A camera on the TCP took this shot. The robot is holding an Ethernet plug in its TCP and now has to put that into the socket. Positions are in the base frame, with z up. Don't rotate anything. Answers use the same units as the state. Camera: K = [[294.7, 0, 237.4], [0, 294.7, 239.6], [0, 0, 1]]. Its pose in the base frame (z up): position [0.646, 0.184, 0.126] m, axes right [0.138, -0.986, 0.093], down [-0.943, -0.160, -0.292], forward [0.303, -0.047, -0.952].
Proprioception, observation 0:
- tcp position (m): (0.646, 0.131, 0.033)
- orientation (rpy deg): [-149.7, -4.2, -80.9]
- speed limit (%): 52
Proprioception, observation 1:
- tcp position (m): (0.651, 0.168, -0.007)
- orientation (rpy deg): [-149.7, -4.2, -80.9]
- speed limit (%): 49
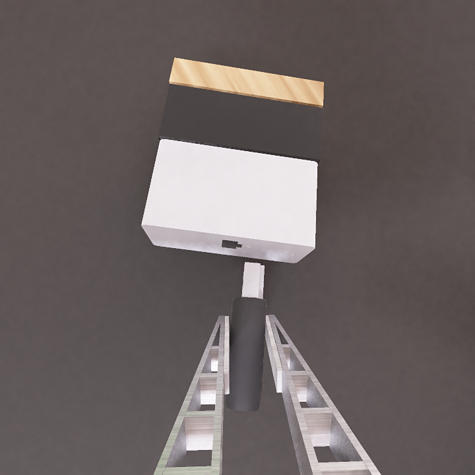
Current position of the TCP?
(0.651, 0.168, -0.007)
